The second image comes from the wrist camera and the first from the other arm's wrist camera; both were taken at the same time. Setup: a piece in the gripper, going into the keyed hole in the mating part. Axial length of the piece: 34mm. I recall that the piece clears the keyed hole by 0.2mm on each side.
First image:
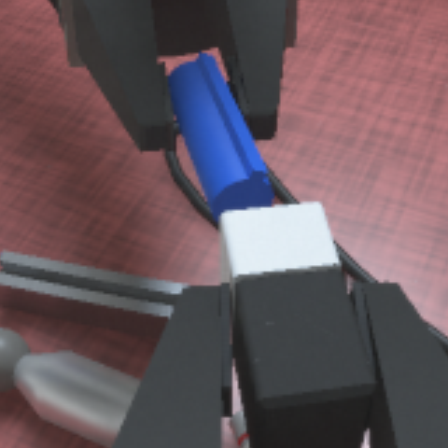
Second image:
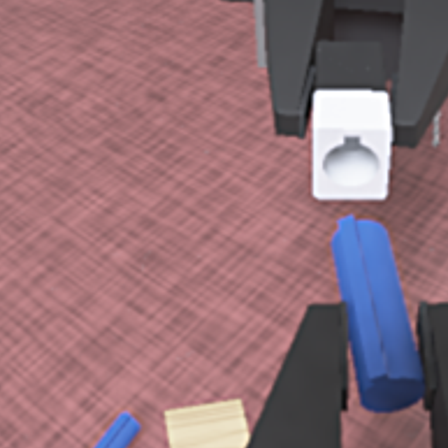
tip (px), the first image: x=242, y=203
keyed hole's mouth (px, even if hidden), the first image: x=269, y=249
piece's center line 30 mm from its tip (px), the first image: x=197, y=96
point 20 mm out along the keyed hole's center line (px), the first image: x=248, y=161
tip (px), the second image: x=359, y=241
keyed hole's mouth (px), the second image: x=351, y=164
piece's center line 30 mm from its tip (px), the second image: x=388, y=373
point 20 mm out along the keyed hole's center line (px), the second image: x=352, y=238
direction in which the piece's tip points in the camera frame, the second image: [-0.13, -0.67, 0.73]
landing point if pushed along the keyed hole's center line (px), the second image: x=357, y=184
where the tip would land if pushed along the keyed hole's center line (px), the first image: x=258, y=274

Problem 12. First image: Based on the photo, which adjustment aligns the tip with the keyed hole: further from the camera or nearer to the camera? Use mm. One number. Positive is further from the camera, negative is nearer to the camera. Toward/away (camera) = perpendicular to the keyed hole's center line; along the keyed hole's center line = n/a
-5.0

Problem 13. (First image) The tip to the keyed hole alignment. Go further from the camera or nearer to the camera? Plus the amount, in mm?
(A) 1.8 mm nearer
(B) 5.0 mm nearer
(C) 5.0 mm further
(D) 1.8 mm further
B

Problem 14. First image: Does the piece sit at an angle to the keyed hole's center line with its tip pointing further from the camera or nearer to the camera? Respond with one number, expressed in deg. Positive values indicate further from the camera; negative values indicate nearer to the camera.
1

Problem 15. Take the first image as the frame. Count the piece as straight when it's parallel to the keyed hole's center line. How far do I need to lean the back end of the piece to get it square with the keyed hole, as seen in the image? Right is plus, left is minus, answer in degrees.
8°

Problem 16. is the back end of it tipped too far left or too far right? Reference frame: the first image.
left

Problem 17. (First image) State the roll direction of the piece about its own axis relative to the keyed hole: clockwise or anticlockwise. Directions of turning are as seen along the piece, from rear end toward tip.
anticlockwise

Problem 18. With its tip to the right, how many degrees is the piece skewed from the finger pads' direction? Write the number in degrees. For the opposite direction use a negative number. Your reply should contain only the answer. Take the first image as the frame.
7

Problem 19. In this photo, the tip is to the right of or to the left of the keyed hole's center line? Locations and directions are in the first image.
left

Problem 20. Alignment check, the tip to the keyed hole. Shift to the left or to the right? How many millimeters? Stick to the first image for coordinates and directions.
right, 2.5 mm
